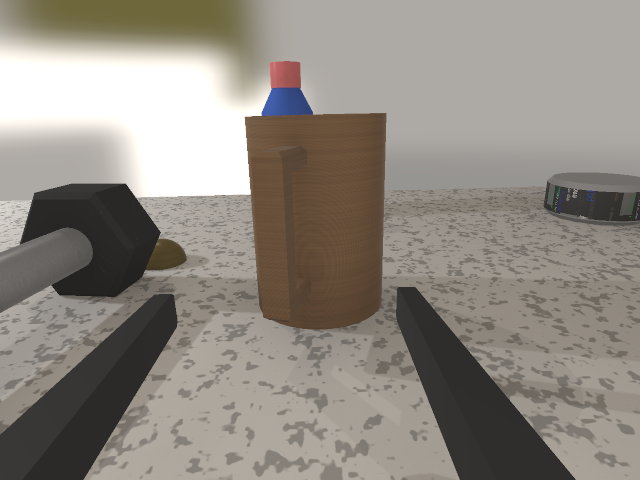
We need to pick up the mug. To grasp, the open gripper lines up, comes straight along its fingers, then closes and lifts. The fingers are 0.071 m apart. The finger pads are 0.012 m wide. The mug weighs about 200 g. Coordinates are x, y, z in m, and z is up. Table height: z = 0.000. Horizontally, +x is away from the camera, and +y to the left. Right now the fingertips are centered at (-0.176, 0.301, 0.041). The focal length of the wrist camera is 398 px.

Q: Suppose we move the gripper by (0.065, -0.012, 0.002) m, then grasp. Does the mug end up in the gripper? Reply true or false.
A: true

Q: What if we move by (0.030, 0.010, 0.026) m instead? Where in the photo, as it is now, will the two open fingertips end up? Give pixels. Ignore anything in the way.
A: (168, 207) and (358, 202)

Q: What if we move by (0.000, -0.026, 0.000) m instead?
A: (257, 306) and (478, 300)

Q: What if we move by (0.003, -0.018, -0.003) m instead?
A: (235, 311) and (449, 304)

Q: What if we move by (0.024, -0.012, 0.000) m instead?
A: (228, 278) and (416, 273)

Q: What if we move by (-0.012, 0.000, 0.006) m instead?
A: (158, 308) and (404, 300)

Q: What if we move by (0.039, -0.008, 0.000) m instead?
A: (228, 263) and (399, 258)

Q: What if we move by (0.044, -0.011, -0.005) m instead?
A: (239, 270) and (403, 265)

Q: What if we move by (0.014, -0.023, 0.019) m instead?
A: (250, 238) and (459, 232)
